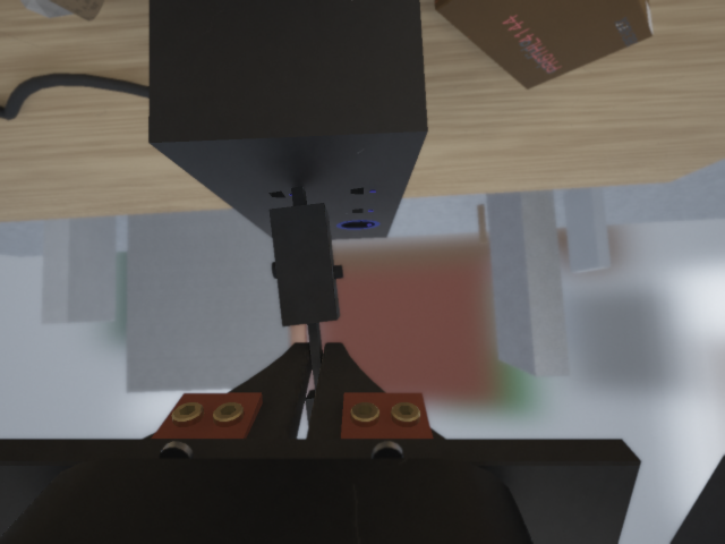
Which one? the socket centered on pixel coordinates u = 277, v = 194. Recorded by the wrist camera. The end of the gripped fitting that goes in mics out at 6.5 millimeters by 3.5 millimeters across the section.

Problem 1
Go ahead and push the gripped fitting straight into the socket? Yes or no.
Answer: No. Swing the gripped fitting's rear end 4.6 degrees left and 2.1 degrees toward the camera, pivoting on its tip. Move the gripped fitting 0.6 cm left and 0.9 cm away from the camera. Then slide it straight in.
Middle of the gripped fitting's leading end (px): (298, 189)
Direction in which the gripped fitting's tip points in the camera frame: [-0.12, -0.99, 0.04]
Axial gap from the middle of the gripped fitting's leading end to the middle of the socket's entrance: 0.1 cm
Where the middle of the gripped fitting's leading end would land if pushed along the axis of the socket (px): (298, 186)
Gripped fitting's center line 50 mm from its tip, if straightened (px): (303, 361)
